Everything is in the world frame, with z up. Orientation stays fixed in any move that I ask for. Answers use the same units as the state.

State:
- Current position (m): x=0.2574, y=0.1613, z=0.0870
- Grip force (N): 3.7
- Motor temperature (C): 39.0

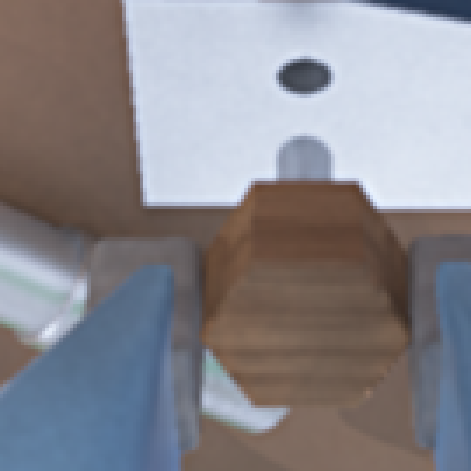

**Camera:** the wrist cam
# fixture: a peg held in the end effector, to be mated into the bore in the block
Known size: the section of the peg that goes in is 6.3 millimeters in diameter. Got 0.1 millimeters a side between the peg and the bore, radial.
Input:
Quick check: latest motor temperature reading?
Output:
39.0 C
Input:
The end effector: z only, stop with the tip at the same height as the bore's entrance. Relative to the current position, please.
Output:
x=0.0000, y=0.0000, z=-0.0106
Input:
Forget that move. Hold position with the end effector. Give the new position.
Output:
x=0.2574, y=0.1613, z=0.0870
